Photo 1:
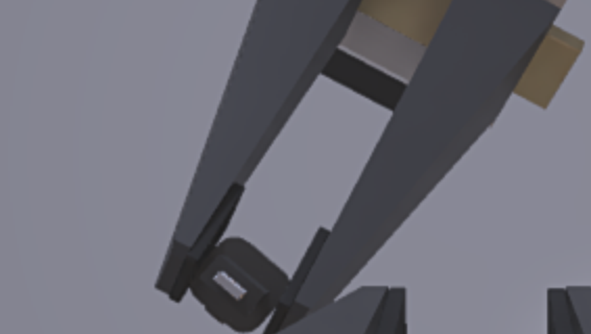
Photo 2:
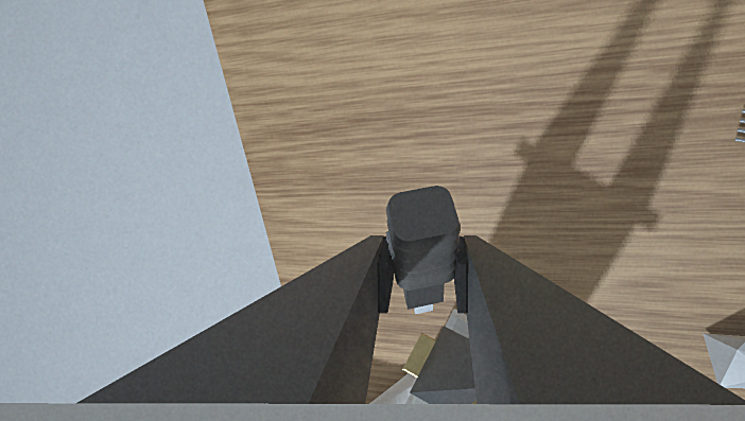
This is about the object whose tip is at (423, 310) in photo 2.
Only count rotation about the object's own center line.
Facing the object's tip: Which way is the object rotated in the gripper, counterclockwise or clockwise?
clockwise
